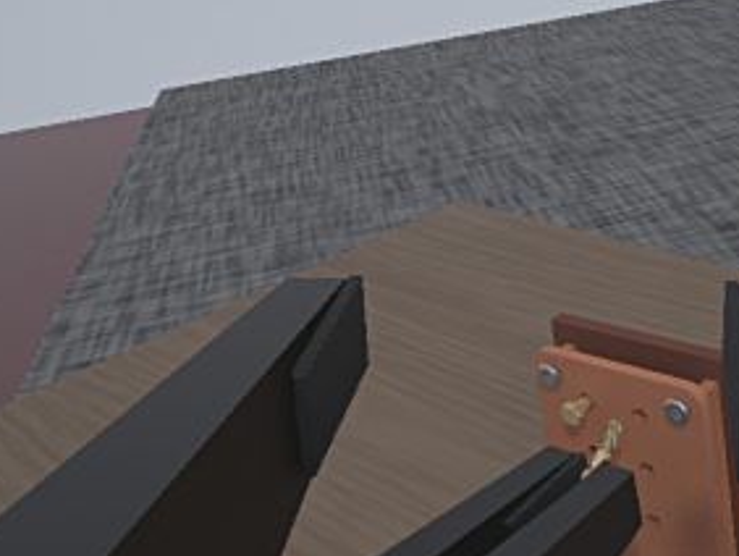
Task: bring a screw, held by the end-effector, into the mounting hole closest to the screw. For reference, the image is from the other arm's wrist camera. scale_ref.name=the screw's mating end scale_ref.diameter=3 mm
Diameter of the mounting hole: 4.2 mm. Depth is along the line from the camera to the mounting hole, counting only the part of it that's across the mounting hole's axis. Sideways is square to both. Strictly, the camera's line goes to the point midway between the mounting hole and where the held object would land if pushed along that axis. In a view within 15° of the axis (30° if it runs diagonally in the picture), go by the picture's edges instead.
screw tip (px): (614, 425)
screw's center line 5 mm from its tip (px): (607, 443)
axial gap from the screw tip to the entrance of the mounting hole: 10.3 mm
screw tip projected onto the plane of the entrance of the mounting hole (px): (643, 401)
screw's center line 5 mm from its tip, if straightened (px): (600, 438)

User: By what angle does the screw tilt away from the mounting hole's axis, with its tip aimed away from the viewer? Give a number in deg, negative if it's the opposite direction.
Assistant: 4

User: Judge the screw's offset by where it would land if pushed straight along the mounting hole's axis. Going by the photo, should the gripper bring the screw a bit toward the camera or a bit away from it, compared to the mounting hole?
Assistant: A bit away from the camera, 4.2 mm.

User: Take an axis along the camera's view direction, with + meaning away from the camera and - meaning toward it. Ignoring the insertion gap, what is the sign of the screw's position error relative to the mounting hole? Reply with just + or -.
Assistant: -

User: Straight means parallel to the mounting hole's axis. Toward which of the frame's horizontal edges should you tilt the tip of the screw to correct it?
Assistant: Toward the bottom edge

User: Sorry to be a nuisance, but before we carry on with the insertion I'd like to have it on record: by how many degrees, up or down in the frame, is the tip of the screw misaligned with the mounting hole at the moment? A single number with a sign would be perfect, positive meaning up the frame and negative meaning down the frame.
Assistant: +21°

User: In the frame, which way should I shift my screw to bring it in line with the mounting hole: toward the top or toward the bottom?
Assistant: bottom

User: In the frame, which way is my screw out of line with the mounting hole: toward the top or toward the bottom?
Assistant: top
